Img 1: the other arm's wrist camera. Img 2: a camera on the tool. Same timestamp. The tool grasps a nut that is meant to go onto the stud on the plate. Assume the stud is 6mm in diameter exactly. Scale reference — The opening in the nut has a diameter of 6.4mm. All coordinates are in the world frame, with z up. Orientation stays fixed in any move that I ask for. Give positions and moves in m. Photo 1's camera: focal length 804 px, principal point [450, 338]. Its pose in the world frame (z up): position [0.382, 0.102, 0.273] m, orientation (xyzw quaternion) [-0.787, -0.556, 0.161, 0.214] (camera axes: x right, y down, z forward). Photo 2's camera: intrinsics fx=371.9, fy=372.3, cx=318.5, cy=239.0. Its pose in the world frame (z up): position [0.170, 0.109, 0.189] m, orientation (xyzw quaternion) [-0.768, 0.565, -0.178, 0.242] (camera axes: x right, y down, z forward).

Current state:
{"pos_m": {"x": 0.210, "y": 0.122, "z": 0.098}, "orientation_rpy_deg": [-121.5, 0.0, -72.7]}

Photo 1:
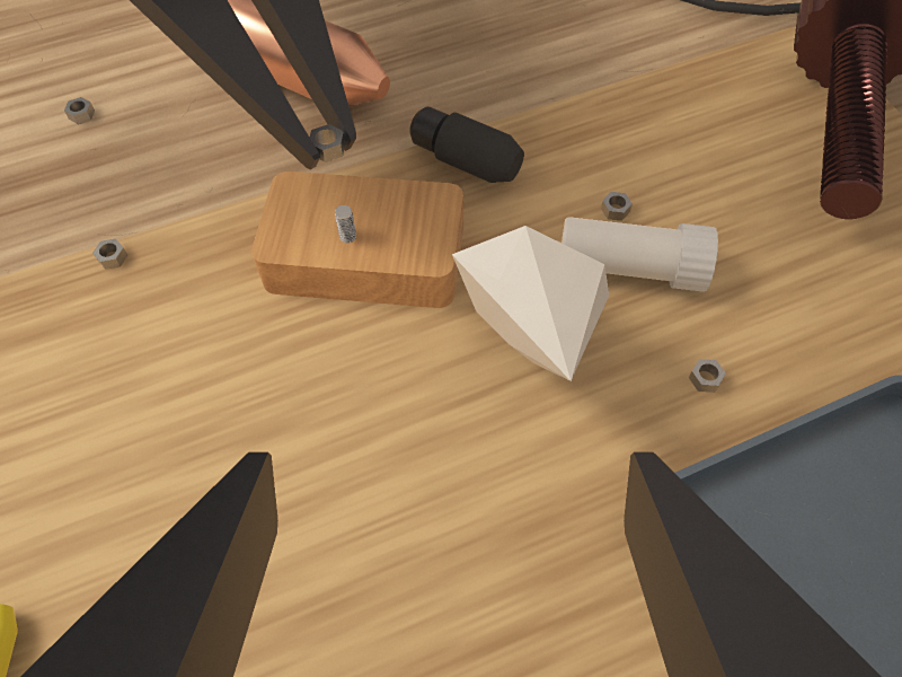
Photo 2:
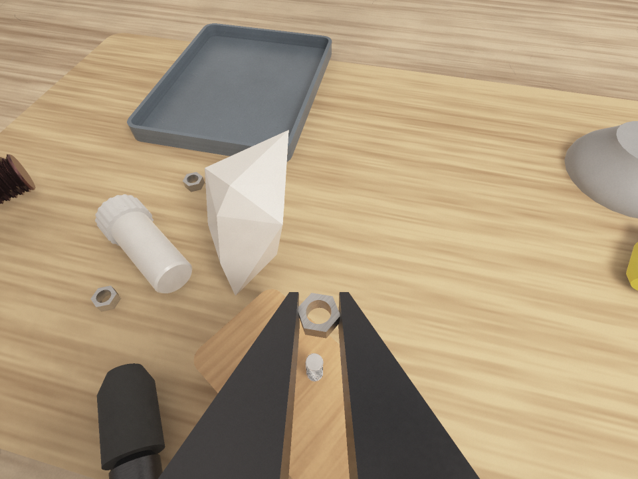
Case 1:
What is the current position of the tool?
{"x": 0.210, "y": 0.122, "z": 0.098}

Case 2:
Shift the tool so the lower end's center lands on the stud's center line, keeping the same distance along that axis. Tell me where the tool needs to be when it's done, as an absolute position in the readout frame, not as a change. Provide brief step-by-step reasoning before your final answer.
Now at {"x": 0.210, "y": 0.122, "z": 0.098}
Move by {"x": -0.002, "y": 0.001, "z": 0.000}
x: 0.210 - 0.002 = 0.208
y: 0.122 + 0.001 = 0.123
z: 0.098 + 0.000 = 0.098
Answer: {"x": 0.208, "y": 0.123, "z": 0.098}
